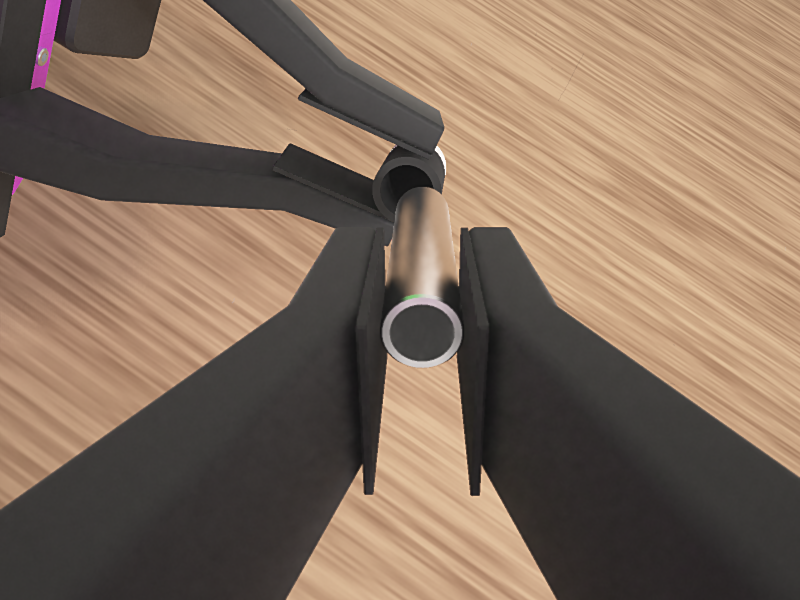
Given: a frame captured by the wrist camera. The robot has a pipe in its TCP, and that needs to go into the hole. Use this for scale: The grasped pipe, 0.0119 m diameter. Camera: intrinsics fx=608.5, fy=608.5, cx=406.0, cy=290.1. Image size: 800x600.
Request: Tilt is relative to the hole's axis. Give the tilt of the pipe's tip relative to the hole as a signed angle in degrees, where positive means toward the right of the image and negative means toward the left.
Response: -4°

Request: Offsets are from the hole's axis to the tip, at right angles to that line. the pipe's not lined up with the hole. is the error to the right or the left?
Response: to the right

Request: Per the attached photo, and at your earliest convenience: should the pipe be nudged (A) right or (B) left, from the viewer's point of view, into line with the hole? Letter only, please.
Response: B

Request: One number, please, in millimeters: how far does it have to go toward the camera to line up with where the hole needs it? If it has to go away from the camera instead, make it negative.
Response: +1.2 mm

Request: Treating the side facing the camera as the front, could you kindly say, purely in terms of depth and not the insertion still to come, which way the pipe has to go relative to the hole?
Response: Toward the front

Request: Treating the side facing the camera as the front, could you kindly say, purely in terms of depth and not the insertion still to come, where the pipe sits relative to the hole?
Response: Behind it
